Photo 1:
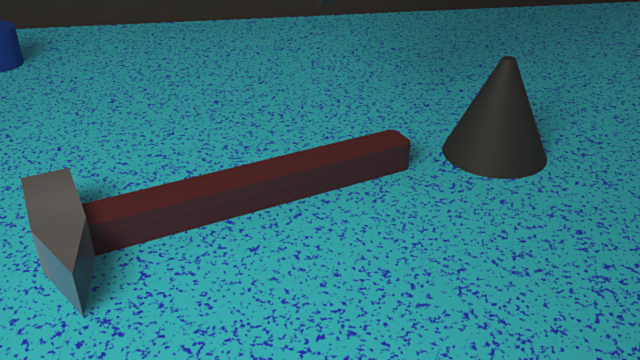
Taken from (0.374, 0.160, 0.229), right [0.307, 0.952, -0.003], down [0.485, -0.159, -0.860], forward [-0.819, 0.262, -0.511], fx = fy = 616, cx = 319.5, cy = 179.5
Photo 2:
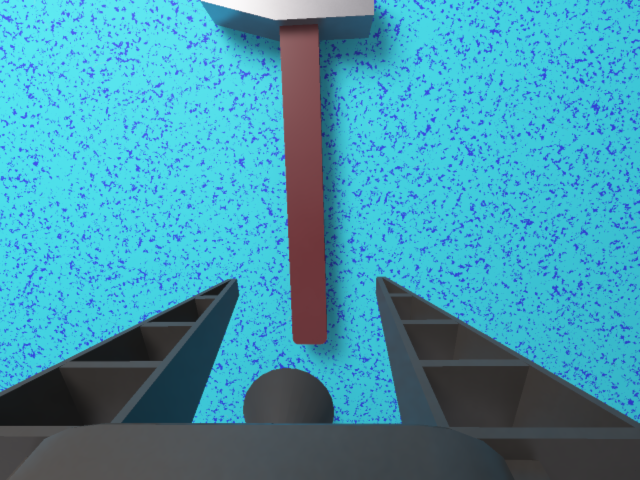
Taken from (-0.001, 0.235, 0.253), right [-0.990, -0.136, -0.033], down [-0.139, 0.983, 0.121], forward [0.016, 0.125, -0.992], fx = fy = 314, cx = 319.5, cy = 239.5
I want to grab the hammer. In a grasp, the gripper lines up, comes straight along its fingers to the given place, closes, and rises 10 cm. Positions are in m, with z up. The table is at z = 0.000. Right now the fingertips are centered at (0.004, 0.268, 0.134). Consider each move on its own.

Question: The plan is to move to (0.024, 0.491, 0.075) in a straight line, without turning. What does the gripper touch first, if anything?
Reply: Nothing

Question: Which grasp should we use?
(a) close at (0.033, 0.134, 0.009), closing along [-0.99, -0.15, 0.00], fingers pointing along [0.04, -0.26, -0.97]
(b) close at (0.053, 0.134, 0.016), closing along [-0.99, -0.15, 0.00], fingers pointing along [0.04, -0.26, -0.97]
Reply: (a)

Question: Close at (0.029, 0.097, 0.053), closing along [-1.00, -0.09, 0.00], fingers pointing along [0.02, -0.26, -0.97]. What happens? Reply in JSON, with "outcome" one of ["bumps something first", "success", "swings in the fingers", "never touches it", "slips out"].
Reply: {"outcome": "never touches it"}

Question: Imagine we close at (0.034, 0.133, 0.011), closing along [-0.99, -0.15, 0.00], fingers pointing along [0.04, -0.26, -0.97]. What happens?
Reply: It's held firmly, and lifts cleanly.
